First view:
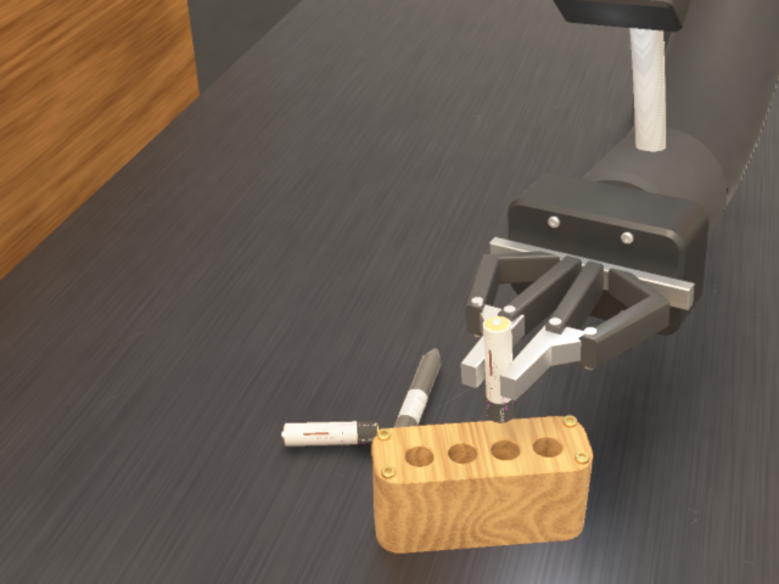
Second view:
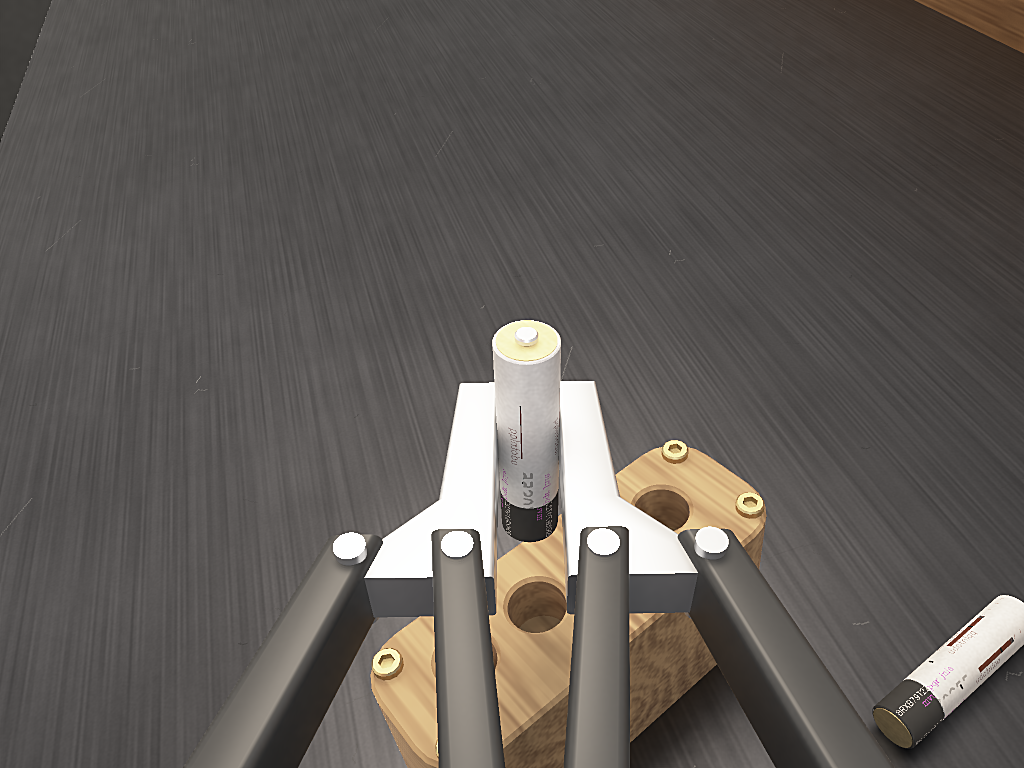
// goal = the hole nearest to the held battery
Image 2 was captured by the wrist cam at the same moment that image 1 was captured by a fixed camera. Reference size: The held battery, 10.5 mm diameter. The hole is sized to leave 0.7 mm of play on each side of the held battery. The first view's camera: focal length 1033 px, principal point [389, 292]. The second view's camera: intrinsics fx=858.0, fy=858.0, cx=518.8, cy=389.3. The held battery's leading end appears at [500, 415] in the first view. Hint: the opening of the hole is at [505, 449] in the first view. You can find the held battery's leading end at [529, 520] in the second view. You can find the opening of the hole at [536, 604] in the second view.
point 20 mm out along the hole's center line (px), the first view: [507, 412]
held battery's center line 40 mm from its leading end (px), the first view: [497, 332]
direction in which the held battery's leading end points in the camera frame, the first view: [0.09, 0.84, 0.53]
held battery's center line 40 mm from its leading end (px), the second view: [526, 359]
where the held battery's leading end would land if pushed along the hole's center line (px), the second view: [540, 586]
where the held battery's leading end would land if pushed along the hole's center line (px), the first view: [498, 454]

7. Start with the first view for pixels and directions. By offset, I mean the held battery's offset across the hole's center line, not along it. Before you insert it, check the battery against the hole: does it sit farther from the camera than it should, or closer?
Closer

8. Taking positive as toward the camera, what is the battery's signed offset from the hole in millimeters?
+3.4 mm

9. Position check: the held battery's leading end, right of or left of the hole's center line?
left

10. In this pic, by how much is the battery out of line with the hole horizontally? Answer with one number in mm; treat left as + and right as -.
+2.6 mm

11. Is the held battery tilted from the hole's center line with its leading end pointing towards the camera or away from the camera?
towards

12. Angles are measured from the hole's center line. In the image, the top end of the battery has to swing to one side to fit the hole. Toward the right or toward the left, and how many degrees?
Toward the right, 5°
